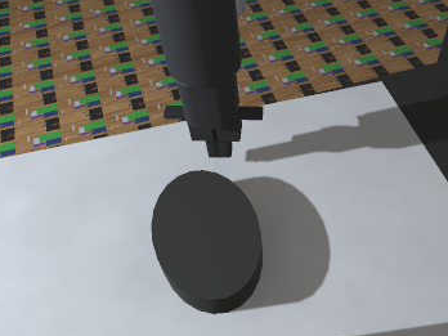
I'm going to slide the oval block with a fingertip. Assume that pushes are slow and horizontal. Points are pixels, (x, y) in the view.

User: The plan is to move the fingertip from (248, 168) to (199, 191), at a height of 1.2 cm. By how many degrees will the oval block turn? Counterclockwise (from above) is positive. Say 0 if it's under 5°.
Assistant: 23
